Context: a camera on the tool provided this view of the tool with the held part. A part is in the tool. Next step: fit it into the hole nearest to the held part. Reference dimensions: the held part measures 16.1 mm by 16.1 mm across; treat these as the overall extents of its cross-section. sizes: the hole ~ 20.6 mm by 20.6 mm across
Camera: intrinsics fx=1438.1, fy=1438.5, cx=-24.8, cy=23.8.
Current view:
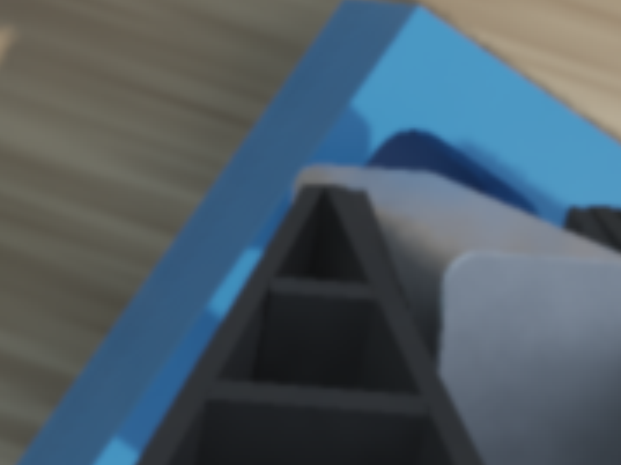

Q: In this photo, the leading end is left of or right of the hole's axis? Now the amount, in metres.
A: left, 0.0085 m
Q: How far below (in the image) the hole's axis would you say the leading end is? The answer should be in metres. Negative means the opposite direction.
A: -0.0014
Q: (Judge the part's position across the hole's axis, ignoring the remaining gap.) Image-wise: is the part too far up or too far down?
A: Too far up
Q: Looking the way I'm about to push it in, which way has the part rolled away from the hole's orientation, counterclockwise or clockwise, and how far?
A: Counterclockwise, 30°.
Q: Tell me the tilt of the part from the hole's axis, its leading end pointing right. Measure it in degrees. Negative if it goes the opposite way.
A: -2
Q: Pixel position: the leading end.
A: (366, 246)
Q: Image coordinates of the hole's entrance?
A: (425, 243)
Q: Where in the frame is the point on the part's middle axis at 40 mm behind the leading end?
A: (526, 353)
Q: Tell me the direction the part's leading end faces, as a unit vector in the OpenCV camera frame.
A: [-0.03, -0.04, 1.00]
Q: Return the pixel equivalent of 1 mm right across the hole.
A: 9.3
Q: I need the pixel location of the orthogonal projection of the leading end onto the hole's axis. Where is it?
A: (449, 260)
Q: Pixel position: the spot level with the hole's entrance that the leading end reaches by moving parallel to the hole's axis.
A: (346, 230)
